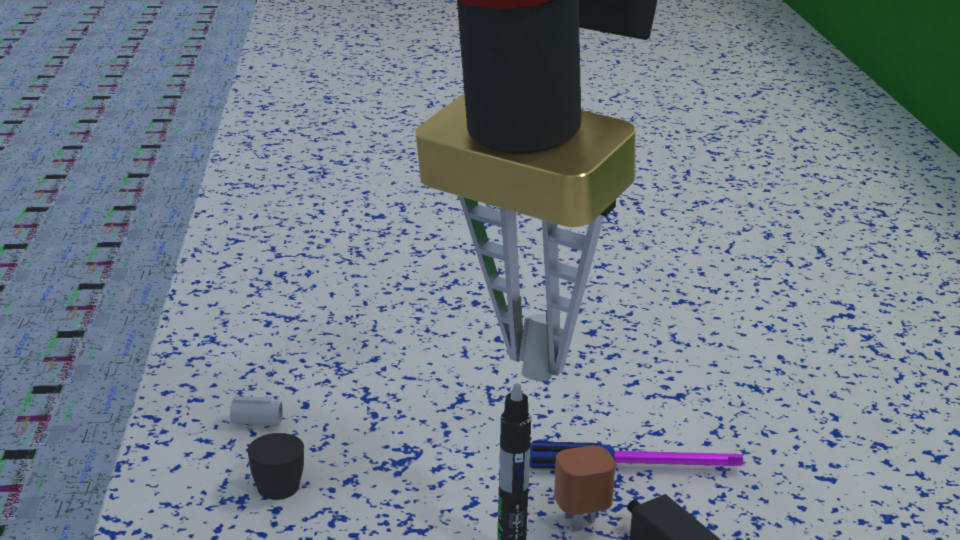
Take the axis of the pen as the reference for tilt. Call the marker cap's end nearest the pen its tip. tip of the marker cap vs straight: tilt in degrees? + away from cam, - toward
-11°

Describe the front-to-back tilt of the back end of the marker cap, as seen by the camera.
Leaning away from the camera

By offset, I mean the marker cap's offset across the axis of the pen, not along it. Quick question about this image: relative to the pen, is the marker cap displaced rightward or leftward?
It's displaced rightward.

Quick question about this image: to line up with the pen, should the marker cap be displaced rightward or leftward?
It should be displaced leftward.

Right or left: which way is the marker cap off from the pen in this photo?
It's off to the right.

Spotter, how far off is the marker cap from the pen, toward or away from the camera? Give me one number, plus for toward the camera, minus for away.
-7.7 mm

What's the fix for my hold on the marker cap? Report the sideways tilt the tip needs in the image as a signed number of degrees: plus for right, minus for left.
6°

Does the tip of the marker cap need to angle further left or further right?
Further right

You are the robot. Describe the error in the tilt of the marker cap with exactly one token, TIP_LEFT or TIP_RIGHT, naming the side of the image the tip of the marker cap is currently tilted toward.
TIP_LEFT
